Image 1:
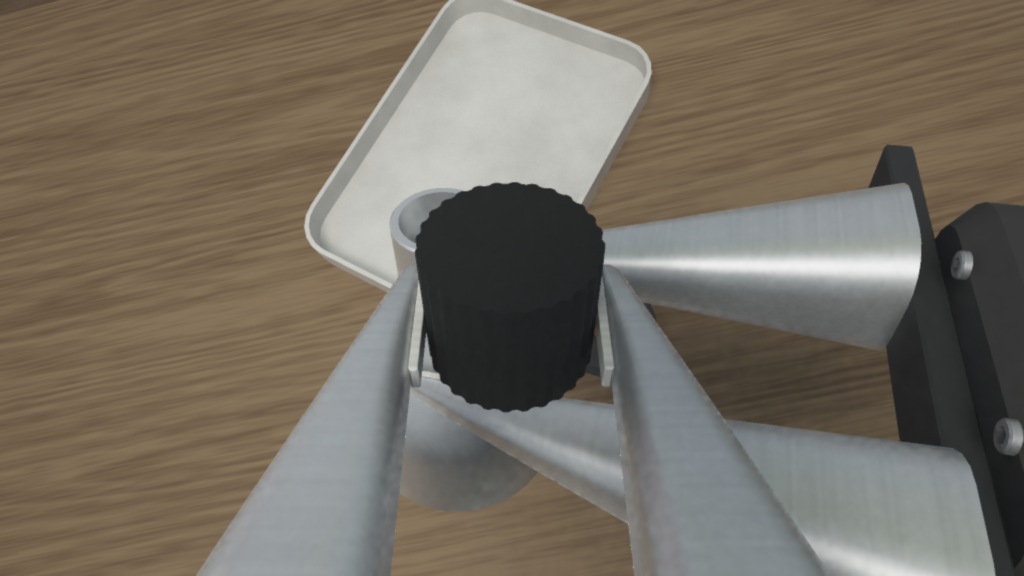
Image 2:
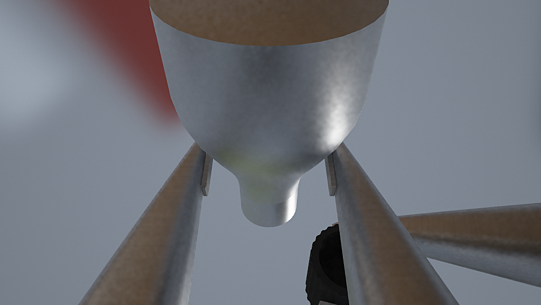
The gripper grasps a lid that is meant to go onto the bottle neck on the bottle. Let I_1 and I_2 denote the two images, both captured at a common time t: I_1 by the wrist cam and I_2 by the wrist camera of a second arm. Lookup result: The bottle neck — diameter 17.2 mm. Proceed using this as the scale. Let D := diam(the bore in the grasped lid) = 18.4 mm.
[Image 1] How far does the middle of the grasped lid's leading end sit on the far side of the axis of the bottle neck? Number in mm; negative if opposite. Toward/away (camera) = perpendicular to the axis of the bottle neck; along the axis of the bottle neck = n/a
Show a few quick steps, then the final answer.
Image 1: leading end at (510, 343), bottle neck at (440, 218)
Image 2: leading end at (352, 258), bottle neck at (268, 204)
Let g be the gap along the axis, d the offset away from image 1's camera, and s the offset to the right in image 1
s ≈ 9.6 mm
In image 1 it looks -18.5 mm out along the axis: 0.75 g + 0.66 d - 0.04 s = -18.5
In image 2 it looks 23.0 mm across the axis (right is positive): -0.94 d - 0.33 s = 23.0
Solving: g = 0.3 mm, d = -27.8 mm
Answer: -27.8
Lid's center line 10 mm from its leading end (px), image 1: (510, 295)
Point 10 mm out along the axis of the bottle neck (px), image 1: (435, 170)
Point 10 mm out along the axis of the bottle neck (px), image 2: (268, 222)
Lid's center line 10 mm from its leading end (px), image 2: (346, 275)
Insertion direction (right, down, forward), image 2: [0.00, -0.71, -0.70]
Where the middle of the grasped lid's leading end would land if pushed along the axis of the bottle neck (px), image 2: (352, 257)
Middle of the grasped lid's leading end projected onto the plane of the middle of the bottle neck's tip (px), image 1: (510, 343)
